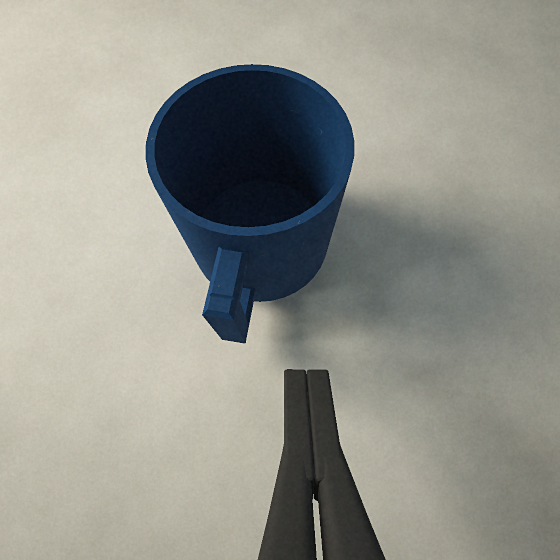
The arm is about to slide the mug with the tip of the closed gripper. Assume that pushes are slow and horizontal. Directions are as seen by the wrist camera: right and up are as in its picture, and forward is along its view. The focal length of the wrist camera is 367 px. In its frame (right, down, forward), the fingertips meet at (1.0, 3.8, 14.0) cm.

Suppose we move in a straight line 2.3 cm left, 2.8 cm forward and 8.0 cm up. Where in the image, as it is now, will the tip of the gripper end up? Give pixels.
(251, 188)

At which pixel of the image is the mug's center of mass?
(255, 216)

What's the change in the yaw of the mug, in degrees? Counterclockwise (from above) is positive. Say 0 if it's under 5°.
0
